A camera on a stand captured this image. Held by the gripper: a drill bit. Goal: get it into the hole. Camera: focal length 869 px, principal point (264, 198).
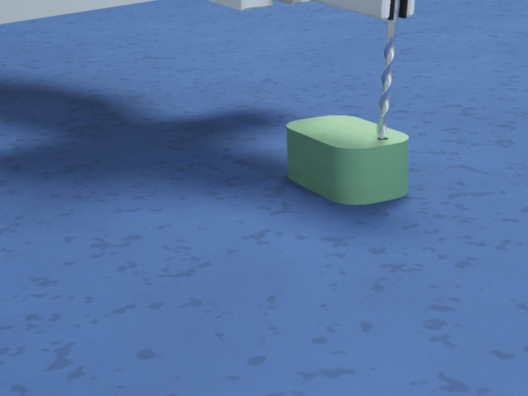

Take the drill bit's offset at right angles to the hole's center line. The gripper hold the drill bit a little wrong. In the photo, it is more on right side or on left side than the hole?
Left side
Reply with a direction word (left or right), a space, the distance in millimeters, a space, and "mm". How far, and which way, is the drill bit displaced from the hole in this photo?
left 1 mm
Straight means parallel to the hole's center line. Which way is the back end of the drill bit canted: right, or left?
It's canted right.
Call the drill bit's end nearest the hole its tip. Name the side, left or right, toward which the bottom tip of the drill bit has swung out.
left
